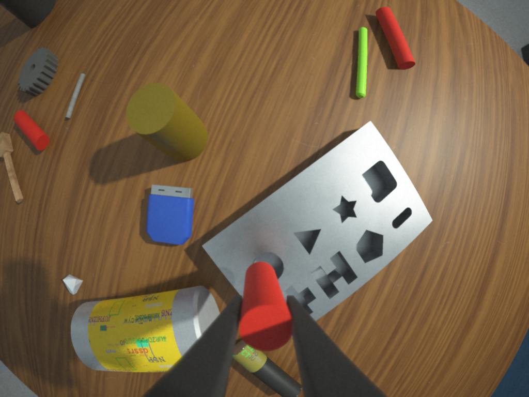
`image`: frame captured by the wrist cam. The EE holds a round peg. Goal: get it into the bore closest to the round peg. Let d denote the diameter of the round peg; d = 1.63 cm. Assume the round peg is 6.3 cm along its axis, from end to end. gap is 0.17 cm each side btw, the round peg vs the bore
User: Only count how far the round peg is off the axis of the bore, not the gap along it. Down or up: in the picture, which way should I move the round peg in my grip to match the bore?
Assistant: down

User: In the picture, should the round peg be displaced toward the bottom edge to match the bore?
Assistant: Yes

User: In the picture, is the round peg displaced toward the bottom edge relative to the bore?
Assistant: No

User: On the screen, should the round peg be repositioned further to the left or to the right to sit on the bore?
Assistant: It should be repositioned further to the right.

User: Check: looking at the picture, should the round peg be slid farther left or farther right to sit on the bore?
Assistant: Farther right
